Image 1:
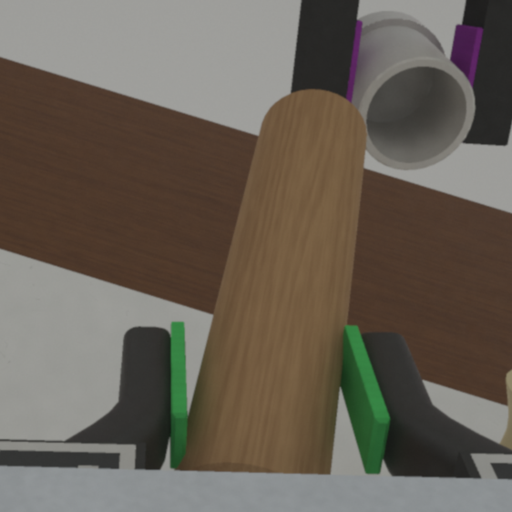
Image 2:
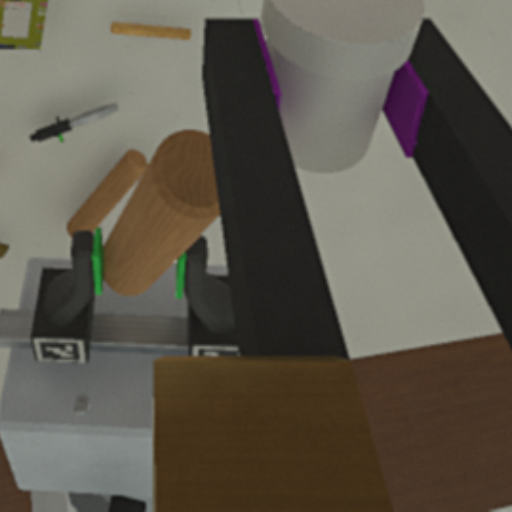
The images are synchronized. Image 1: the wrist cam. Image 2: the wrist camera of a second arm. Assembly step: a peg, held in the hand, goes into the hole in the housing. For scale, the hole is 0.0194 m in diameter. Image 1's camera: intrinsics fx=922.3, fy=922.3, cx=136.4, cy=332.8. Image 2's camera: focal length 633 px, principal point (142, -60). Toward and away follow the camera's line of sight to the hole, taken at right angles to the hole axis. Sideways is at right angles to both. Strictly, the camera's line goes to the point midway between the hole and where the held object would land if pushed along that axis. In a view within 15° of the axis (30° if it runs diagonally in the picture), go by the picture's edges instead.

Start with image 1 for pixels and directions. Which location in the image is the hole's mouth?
(416, 115)
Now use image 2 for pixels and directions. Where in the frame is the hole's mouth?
(311, 124)
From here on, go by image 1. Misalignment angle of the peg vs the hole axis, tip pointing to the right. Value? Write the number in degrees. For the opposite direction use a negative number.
18
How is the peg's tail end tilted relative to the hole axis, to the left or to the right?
Left
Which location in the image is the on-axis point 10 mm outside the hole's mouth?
(428, 132)
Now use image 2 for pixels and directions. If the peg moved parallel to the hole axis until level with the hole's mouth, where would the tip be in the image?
(200, 125)
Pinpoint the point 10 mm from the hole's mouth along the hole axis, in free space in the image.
(304, 155)
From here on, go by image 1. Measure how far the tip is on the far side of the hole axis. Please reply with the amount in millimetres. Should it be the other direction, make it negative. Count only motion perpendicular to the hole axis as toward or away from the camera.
-14
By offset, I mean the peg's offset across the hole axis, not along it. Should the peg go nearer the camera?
No
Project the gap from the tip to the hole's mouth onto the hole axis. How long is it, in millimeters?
14 mm
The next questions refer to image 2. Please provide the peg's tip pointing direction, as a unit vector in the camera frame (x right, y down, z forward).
[0.19, -0.62, -0.76]
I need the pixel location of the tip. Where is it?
(197, 169)
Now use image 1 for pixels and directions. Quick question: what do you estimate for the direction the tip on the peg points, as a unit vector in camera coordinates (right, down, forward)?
[0.23, -0.70, 0.68]
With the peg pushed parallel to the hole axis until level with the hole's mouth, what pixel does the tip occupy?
(303, 107)
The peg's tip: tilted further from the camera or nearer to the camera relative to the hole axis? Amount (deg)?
5° nearer
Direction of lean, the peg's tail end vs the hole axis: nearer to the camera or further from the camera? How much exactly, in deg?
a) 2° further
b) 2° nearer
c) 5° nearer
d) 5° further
d
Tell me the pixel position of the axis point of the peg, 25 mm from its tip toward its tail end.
(298, 214)
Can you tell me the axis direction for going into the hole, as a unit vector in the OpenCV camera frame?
[0.03, -0.51, 0.86]
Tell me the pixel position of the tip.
(313, 131)
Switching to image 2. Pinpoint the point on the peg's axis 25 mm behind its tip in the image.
(171, 204)
